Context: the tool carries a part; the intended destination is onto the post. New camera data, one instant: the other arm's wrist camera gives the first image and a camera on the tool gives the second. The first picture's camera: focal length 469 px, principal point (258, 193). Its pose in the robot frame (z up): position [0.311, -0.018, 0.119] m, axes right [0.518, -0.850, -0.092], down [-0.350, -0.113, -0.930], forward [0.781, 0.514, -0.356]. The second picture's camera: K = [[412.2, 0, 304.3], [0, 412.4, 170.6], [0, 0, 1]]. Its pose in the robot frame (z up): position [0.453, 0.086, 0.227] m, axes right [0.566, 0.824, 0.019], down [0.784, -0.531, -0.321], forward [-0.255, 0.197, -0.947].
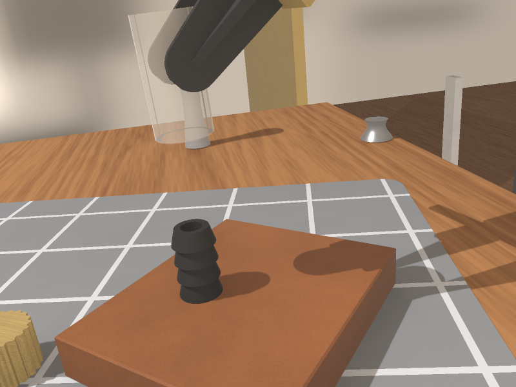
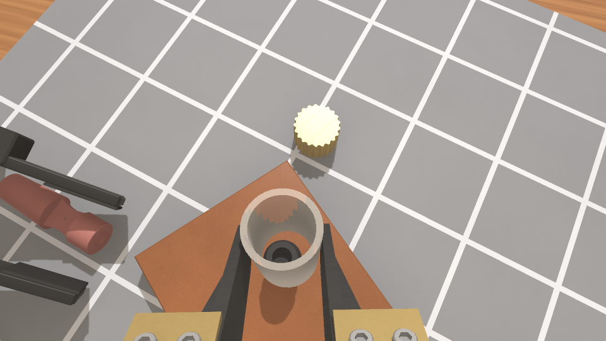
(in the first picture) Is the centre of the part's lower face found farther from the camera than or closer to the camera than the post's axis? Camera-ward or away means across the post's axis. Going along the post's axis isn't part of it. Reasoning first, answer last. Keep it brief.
Lower end at (184, 135), post at (191, 226)
Gap along the axis ≈ 34.1 mm
Pushed straight on, it lands at (198, 221)
Its miss has a component of 4.1 px farther from the camera
Scale that way ≈ 1.05 px/mm
Offset = 4.1 / 1.05 = 3.9 mm
Answer: farther
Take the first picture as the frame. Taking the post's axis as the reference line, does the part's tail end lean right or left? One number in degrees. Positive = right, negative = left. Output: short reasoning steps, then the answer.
Lower end at (184, 135)
30 mm back along its center line: (168, 48)
If it were straight, that would be at (171, 48)
The difference has a component of 3.6 px left
At about 3.01 px/mm, that's 3.6 / 3.01 = 1.2 mm
Its tail end leans asin(1.2 / 30) = 2° that way, so its lower end points right
Answer: -2
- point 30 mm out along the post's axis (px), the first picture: (179, 149)
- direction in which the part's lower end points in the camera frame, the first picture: [0.13, 0.91, 0.38]
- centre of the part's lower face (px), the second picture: (287, 256)
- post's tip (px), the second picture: (282, 257)
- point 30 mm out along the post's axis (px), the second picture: (279, 247)
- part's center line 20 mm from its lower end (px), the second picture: (285, 244)
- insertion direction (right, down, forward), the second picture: [-0.02, 0.32, 0.95]
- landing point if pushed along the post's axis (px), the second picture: (289, 266)
